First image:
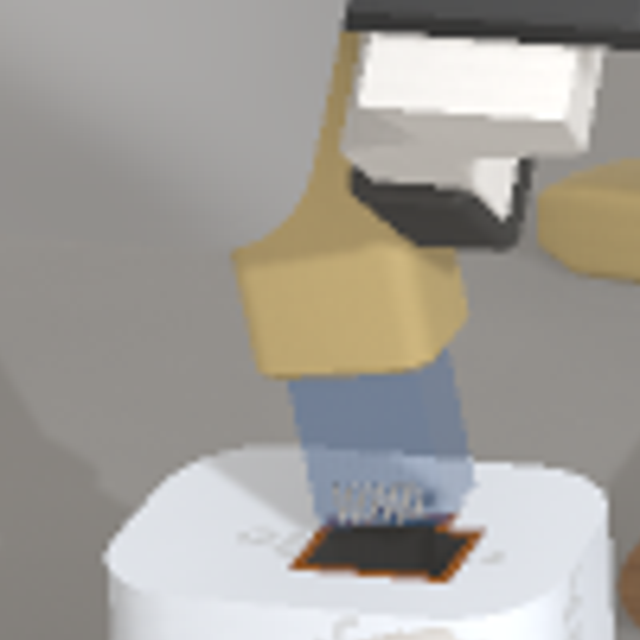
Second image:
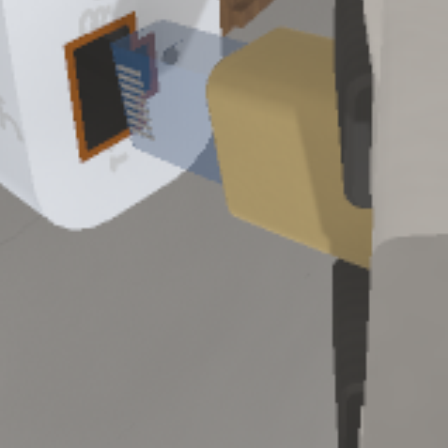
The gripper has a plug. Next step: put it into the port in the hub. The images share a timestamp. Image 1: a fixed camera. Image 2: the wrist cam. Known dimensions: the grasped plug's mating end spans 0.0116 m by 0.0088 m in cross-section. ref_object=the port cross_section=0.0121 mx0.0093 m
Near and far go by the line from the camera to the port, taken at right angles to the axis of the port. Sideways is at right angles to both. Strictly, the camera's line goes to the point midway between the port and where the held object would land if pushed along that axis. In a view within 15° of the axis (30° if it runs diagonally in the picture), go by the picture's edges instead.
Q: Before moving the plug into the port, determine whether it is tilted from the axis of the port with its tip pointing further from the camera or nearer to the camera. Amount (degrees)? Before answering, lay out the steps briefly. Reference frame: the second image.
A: If it were straight, the plug would be seen about 50° from end-on
It's seen about 44° from end-on
Its tail end leans 50 - 44 = 6° nearer to the camera, so its tip points further from the camera
Final answer: Further, 6°

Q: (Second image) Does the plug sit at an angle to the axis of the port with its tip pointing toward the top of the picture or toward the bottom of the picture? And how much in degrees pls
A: Down, 5°

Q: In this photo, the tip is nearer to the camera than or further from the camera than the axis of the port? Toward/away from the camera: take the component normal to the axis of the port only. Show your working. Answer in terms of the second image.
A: The second image: tip at (145, 83), port at (107, 88)
The first image: tip at (398, 508), port at (387, 549)
Let g be the gap along the axis, d the offset away from the second image's camera, and s the offset downward in the second image
s ≈ -2.3 mm
In the second image it looks 3.0 mm out along the axis: 0.74 g + 0.67 d + 0.01 s = 3.0
In the first image it looks 1.1 mm across the axis (right is positive): 0.93 d + 0.37 s = 1.1
Solving: g = 2.2 mm, d = 2.1 mm
Final answer: Further

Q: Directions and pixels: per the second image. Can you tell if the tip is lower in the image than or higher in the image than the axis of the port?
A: Higher
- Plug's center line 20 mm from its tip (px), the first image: (352, 293)
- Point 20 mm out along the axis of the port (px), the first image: (374, 333)
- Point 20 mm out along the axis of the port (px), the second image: (260, 170)
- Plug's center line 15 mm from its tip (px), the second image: (257, 121)
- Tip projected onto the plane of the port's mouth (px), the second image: (130, 75)
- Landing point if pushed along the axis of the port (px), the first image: (400, 532)

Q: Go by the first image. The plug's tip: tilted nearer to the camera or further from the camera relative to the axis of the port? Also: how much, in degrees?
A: Nearer, 3°
